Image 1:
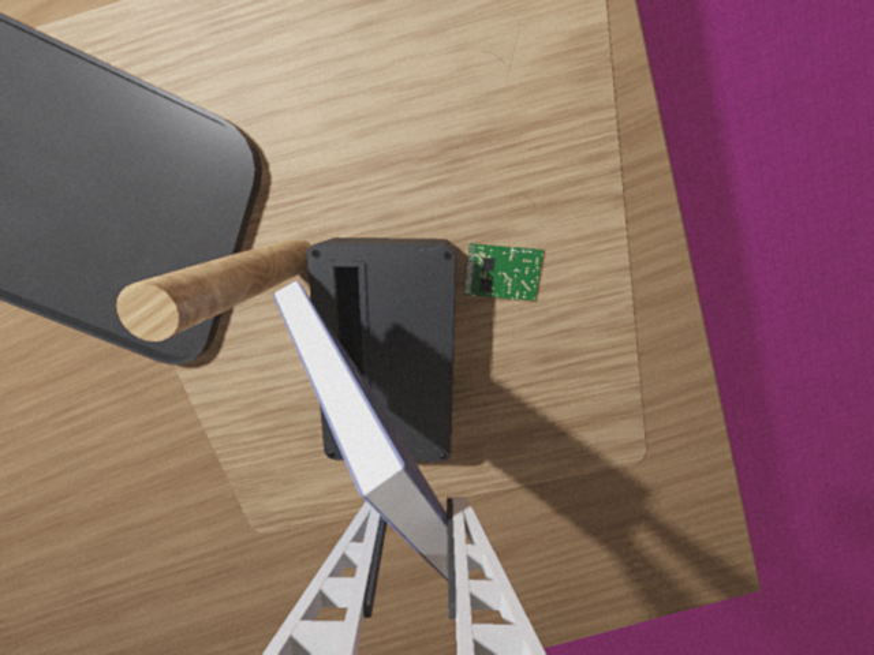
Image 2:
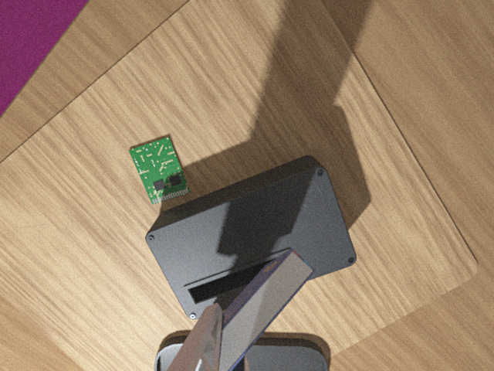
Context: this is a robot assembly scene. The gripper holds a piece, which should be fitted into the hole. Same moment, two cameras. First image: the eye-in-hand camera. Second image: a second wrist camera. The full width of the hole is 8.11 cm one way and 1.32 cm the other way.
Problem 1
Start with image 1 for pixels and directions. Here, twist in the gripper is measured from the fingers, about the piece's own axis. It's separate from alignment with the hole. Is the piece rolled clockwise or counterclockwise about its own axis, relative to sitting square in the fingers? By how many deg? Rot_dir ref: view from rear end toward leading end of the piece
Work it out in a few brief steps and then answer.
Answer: Across its leading end, its midline runs from (319, 354) to (338, 342)
Square in the fingers, that would run from (318, 351) to (339, 345)
So it's rolled about 20° counterclockwise
Final answer: Counterclockwise, 20 degrees
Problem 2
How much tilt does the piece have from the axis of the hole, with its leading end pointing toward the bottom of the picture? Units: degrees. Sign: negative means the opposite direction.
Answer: -14
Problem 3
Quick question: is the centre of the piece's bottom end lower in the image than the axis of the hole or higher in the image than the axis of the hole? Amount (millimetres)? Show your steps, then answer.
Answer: Leading end at (328, 348), hole at (350, 335)
Gap along the axis ≈ 37.3 mm
Pushed straight in, it lands at (346, 326)
Its miss has a component of 9.9 px toward the top of the picture
Scale that way ≈ 1.61 px/mm
Offset = 9.9 / 1.61 = 6.1 mm
Final answer: Higher, 6.1 mm
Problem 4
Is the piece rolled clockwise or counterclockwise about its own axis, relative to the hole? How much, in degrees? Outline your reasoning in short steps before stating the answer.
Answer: Across its leading end, its midline runs from (319, 354) to (338, 342)
Matched to the hole, that would run from (317, 351) to (339, 346)
So it's rolled about 24° counterclockwise
Final answer: Counterclockwise, 24 degrees
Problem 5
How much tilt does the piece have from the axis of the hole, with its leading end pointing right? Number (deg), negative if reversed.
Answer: -30
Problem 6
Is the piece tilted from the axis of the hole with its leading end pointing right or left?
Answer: Left
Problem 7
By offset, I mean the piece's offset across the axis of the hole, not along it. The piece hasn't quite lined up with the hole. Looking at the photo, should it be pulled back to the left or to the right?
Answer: It should be pulled back to the right.
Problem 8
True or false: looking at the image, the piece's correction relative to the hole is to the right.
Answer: True
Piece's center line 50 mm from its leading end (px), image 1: (364, 413)
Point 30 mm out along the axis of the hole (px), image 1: (337, 354)
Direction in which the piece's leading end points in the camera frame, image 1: [-0.49, -0.49, 0.72]
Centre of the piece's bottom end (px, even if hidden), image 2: (232, 316)
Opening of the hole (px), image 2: (240, 279)
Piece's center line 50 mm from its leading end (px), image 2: (231, 324)
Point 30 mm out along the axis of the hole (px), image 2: (239, 304)
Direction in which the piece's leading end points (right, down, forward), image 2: [-0.03, 0.28, 0.96]
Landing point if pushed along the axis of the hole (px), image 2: (233, 284)
